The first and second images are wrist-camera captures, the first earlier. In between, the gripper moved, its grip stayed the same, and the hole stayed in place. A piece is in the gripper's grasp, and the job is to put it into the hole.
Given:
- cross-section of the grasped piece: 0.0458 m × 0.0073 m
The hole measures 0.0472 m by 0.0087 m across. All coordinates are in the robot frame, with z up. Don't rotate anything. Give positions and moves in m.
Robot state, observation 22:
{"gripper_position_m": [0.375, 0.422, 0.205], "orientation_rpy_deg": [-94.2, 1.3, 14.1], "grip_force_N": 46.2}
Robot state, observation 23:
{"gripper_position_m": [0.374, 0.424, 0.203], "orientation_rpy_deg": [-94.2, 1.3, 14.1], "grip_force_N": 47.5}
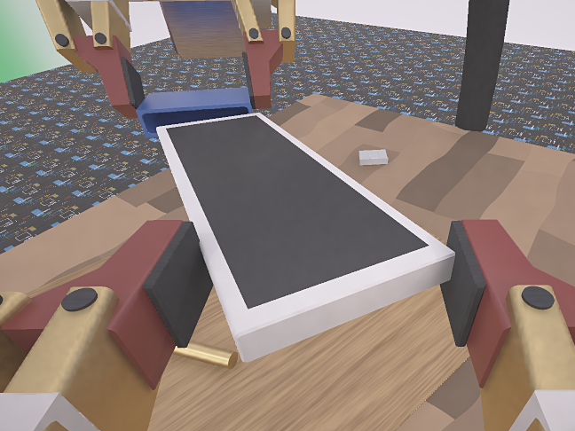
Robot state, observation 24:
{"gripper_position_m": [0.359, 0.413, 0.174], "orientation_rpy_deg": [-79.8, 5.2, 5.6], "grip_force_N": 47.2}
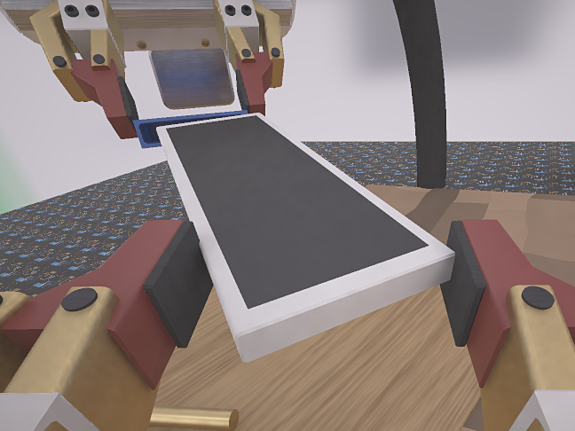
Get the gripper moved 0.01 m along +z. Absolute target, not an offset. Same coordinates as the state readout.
[0.359, 0.413, 0.184]
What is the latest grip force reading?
47.2 N
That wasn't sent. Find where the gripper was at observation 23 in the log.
[0.374, 0.424, 0.203]
